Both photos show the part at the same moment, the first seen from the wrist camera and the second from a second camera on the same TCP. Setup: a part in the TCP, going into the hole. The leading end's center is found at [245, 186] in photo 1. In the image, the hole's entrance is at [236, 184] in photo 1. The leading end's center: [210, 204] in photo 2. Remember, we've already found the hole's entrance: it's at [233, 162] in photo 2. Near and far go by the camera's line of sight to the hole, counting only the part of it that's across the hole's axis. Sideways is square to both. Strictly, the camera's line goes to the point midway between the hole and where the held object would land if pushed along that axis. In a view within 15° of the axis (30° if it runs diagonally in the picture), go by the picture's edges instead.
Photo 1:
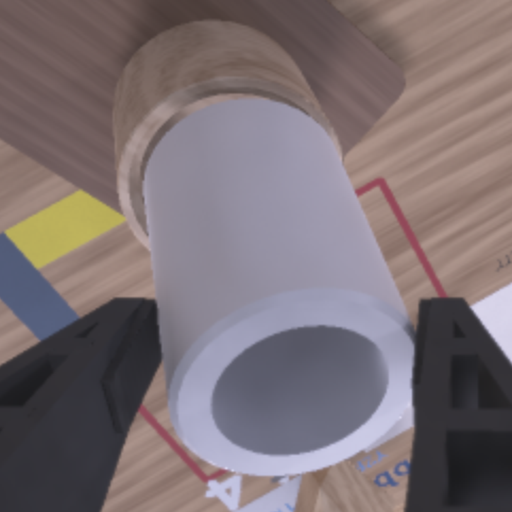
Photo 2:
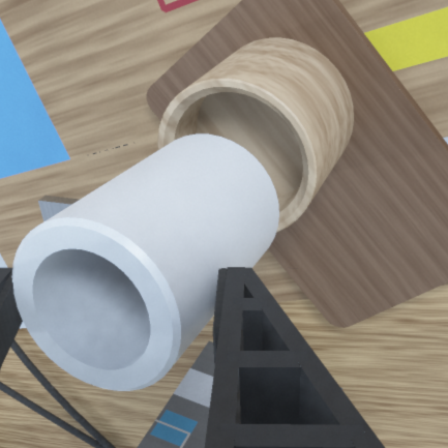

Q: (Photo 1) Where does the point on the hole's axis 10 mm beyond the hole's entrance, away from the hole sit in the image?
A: [243, 209]

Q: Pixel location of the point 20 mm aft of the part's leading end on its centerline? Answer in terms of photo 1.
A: [264, 256]

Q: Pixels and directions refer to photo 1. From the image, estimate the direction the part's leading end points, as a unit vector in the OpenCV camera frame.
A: [-0.30, -0.58, 0.75]

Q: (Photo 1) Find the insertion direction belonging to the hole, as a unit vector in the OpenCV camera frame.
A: [-0.31, -0.49, 0.82]

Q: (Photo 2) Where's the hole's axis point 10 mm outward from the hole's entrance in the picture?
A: [216, 180]

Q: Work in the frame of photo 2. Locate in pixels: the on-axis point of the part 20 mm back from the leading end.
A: [170, 239]

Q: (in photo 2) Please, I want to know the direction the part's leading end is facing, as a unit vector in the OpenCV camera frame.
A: [0.38, -0.39, 0.84]

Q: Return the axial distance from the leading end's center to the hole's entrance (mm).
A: 12

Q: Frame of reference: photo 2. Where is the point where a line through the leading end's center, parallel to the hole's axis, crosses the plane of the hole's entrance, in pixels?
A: [230, 181]

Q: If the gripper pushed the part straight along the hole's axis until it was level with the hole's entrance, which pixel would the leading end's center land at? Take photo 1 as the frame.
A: [236, 157]

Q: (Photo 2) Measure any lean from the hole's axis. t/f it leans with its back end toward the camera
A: true

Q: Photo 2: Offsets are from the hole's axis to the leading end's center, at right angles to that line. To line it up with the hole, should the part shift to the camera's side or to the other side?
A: the camera's side

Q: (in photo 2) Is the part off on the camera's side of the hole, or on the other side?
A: the other side

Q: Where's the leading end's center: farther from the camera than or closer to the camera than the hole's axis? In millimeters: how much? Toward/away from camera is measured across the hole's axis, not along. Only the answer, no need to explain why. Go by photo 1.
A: 5 mm closer

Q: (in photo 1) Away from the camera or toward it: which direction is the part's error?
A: Toward the camera.
